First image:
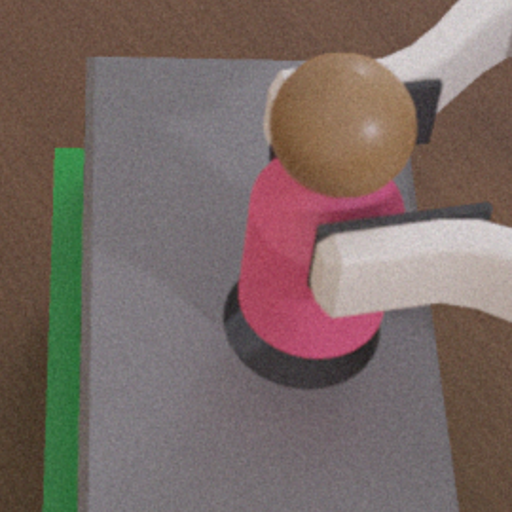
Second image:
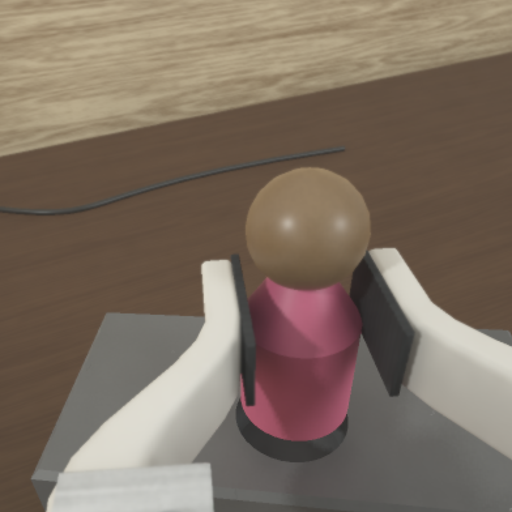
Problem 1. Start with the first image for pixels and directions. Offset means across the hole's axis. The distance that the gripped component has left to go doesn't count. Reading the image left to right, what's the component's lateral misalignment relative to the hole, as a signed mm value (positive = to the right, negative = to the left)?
+1 mm
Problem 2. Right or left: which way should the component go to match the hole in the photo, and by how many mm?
Left, 1 mm
